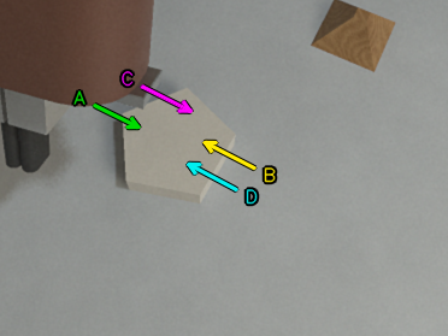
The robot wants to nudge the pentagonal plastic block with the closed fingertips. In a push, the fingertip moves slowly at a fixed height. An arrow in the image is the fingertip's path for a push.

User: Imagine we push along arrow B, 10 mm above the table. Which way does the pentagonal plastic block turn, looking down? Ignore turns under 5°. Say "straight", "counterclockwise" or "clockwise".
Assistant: counterclockwise
